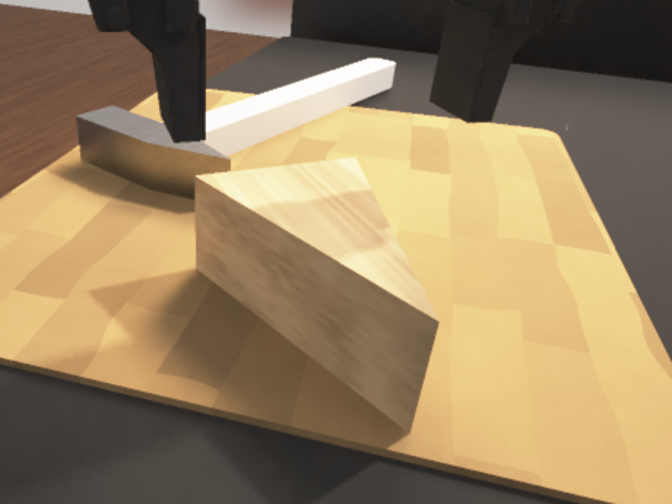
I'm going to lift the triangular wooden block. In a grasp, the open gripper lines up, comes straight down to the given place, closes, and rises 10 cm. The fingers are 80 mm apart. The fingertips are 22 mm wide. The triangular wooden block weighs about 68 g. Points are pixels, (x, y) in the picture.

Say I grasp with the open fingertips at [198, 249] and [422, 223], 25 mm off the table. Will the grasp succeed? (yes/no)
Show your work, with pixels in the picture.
Way in: clear.
The fingers overlap it by 13 mm from their tips.
Width at the pads: 49 mm
Once gripped, the pads press on it about 20° from head-on.
Weight: about 68 g
Center of mass: [312, 254], 2 mm horizontally from the middle of where it's gripped
The pads can hold that.
Answer: yes
